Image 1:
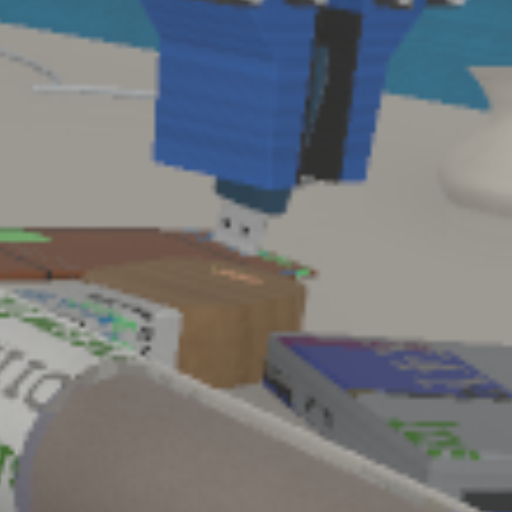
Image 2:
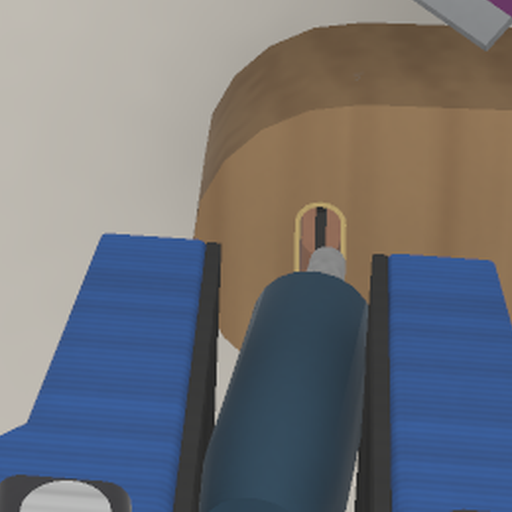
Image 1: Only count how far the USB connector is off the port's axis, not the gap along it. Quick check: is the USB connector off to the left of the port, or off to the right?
It's off to the left.

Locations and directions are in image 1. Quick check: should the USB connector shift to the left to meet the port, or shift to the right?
It should shift to the right.

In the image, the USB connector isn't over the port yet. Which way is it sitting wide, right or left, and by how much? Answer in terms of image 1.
Left, 0.8 mm

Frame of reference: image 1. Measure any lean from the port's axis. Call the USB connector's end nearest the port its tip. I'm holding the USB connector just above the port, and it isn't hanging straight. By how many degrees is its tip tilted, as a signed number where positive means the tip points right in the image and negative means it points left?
-9.5°

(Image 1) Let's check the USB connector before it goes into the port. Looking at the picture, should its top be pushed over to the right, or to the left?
Left
